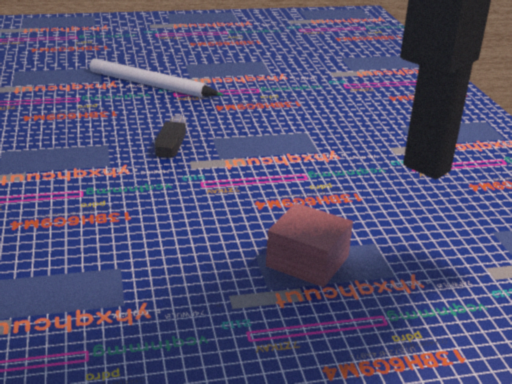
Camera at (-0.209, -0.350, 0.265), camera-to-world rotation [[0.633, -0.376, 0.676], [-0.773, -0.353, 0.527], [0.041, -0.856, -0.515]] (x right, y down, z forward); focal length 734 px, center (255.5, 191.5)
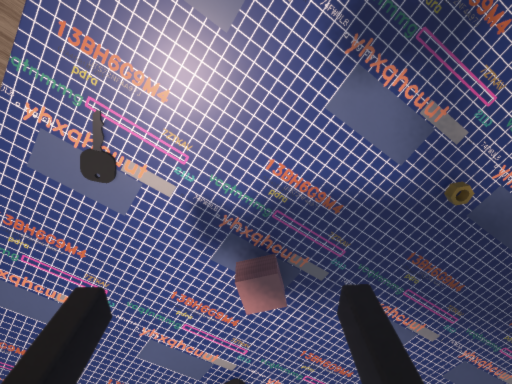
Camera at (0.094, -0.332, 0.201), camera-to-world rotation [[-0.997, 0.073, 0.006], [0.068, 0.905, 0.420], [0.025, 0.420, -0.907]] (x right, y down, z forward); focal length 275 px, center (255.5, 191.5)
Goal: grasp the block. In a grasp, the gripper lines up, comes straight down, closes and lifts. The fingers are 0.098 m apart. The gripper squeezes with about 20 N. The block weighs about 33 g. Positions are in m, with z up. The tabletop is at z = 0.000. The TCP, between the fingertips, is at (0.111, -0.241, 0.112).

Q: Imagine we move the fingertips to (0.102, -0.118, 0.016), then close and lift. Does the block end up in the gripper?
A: No

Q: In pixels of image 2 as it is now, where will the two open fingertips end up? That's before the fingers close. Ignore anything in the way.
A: (206, 317) and (310, 315)

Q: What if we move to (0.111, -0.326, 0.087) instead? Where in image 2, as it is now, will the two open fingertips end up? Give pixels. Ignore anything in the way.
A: (74, 82) and (331, 84)

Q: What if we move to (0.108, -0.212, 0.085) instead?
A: (152, 299) and (326, 297)
